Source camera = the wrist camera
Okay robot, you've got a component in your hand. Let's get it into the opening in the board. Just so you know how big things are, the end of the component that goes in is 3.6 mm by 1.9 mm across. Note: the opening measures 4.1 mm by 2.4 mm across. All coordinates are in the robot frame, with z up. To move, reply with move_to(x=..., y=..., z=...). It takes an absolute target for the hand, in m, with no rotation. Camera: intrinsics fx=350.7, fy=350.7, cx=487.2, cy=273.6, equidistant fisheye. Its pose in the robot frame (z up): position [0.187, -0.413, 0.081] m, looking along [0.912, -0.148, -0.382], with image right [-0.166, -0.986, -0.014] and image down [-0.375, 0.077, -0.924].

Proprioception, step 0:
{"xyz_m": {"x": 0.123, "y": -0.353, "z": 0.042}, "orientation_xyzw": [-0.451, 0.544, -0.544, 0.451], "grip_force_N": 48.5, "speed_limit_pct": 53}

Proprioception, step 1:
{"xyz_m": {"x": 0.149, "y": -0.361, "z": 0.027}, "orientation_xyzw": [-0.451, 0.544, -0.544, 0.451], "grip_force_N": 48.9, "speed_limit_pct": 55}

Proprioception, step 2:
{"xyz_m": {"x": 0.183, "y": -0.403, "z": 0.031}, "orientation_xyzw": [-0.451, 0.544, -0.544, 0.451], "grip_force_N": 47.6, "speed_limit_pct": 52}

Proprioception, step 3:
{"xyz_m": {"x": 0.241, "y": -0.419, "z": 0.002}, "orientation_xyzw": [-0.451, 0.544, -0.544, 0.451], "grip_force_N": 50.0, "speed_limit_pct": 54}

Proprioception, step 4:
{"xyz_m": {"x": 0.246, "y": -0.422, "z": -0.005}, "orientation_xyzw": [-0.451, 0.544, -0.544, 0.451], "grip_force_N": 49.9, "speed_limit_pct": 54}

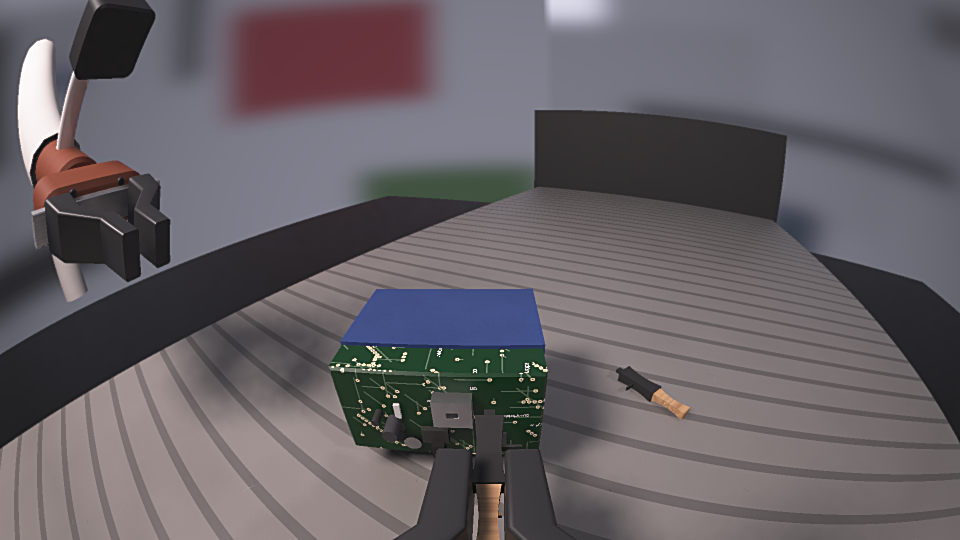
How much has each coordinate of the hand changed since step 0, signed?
{"x": 0.123, "y": -0.069, "z": -0.047}
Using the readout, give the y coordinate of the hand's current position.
-0.422 m
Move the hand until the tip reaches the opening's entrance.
move_to(x=0.249, y=-0.410, z=-0.009)
